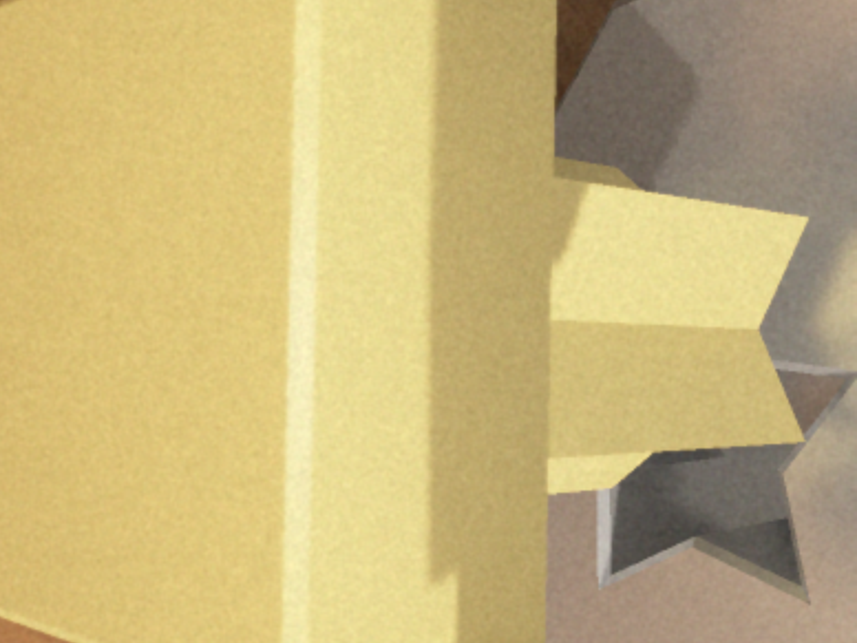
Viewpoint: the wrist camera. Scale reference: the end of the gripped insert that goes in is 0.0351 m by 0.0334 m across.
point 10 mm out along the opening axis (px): [629, 448]
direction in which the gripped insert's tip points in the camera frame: [0.79, 0.03, 0.61]

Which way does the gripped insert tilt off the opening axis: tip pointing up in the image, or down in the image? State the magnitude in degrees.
down, 2°

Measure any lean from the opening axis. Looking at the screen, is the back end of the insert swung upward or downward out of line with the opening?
upward
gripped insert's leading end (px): [666, 328]
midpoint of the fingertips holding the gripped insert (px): [291, 311]
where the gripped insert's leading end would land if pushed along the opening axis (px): [694, 327]
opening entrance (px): [681, 442]
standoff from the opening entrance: 0.57 cm
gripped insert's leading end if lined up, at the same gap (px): [652, 445]

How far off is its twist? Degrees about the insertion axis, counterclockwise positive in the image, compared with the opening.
+12

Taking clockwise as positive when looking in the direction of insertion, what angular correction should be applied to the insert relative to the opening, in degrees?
12°

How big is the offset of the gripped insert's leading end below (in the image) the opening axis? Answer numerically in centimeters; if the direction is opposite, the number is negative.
-1.24

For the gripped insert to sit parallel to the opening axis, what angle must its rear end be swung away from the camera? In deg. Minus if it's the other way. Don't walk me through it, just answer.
+1

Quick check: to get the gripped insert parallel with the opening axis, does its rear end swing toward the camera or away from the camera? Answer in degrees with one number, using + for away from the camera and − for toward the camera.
+1

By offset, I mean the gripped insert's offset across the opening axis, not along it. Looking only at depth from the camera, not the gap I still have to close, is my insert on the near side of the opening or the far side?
It's on the near side.

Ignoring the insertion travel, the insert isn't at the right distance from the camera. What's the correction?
Move it farther from the camera.
